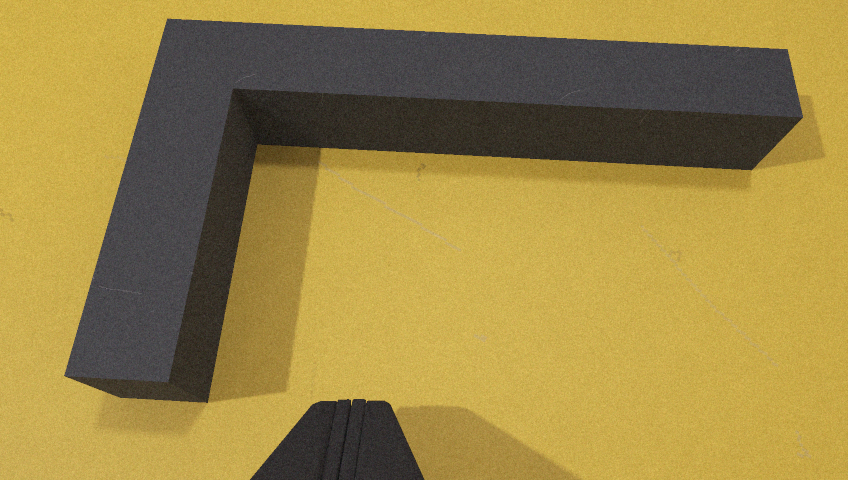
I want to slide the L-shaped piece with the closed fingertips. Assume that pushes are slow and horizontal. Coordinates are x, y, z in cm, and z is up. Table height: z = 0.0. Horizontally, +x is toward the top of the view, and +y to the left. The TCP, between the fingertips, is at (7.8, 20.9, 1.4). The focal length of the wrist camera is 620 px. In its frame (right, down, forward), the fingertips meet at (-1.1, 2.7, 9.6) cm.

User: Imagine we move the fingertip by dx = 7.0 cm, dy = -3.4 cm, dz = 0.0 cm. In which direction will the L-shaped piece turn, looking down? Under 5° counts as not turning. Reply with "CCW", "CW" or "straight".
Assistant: CCW

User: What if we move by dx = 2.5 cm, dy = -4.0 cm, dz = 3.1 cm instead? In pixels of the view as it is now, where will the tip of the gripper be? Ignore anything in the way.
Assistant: (653, 171)

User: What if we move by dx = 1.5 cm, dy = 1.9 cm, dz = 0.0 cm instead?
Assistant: (243, 321)
